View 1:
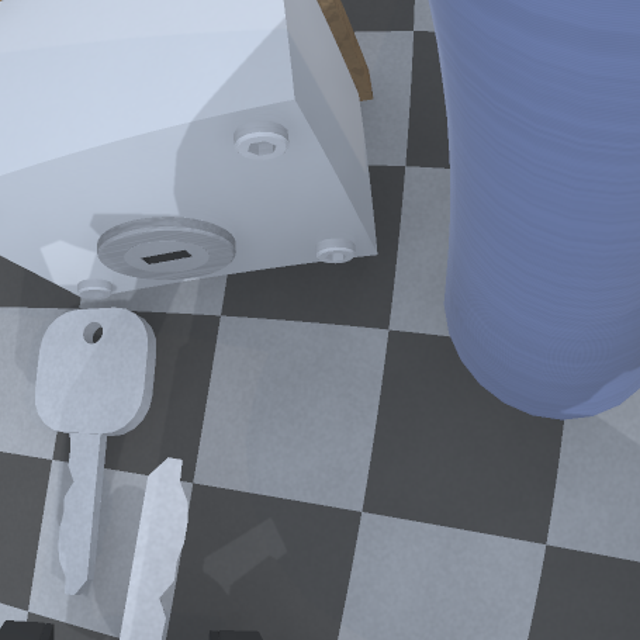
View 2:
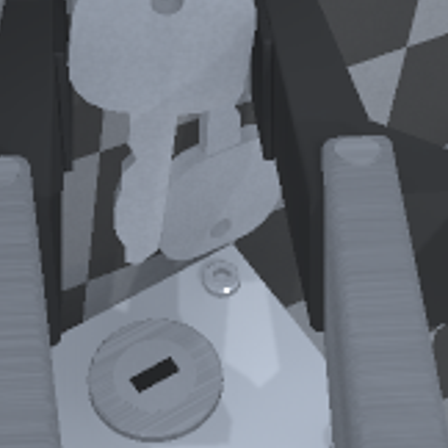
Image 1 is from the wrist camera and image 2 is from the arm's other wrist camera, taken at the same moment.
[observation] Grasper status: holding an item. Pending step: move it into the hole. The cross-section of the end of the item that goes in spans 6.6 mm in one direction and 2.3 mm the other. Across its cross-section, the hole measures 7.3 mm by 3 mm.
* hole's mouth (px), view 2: (154, 374)
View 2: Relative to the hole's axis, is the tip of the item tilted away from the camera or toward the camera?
toward
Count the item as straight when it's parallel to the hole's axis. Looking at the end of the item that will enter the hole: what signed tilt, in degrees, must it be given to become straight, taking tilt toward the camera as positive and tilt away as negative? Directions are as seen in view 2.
-6°
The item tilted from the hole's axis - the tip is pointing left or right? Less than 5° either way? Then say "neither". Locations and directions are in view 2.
left
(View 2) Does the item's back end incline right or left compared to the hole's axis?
right
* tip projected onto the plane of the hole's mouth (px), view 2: (148, 378)
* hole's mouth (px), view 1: (166, 257)
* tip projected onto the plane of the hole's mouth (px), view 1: (172, 255)
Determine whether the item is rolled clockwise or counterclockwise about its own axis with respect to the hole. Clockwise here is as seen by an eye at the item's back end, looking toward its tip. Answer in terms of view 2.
clockwise
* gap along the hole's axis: 30.1 mm
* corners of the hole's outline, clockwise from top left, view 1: (139, 258), (185, 249), (193, 256), (149, 264)
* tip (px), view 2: (132, 257)
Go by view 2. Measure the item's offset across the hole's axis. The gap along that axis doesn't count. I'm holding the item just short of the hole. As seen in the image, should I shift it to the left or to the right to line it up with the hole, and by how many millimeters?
To the right, 0.9 mm
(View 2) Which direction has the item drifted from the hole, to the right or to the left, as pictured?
It has drifted to the left.
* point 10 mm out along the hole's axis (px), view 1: (167, 321)
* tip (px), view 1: (175, 458)
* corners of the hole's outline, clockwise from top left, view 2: (128, 379), (170, 356), (180, 370), (138, 393)
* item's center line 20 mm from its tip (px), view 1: (150, 599)
